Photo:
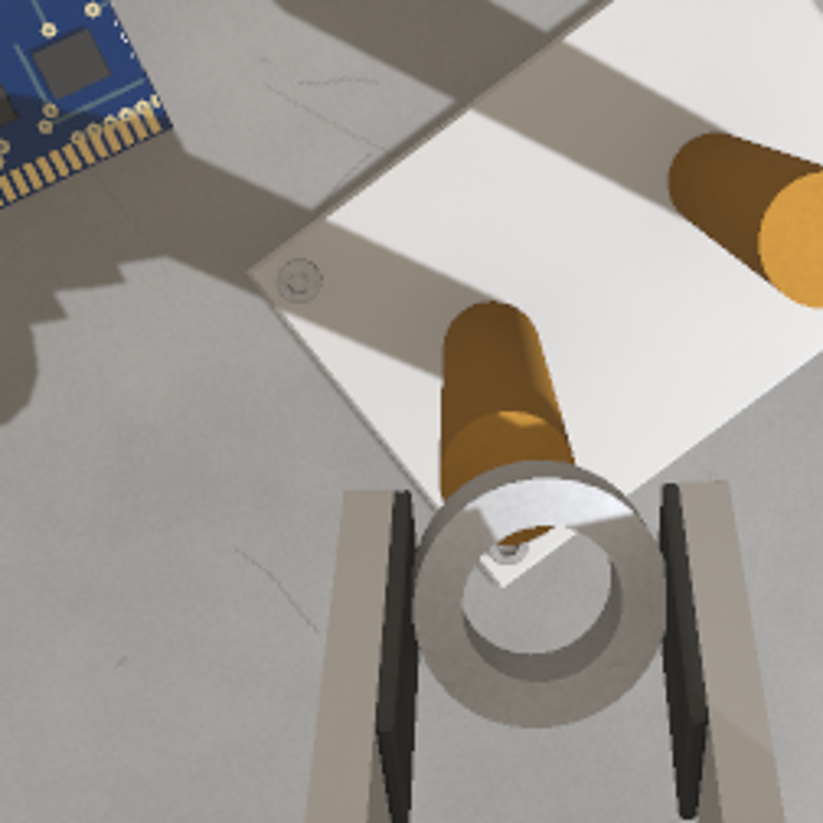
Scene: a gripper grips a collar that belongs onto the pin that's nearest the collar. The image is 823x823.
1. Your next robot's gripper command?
Swing the collar's back end 4 degrees left, pivoting on its leading end. Move the collar 1.2 mm left and 8.7 mm closer to the camera. Then guide it straight on.

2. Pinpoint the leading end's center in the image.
(534, 579)

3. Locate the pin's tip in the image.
(508, 478)

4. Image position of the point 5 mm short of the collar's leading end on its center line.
(541, 599)

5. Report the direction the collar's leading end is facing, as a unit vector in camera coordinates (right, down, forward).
[-0.12, -0.10, 0.99]

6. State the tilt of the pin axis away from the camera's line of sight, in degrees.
19 degrees

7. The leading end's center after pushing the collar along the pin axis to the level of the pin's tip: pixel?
(531, 558)

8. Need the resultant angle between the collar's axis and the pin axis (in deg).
4 degrees
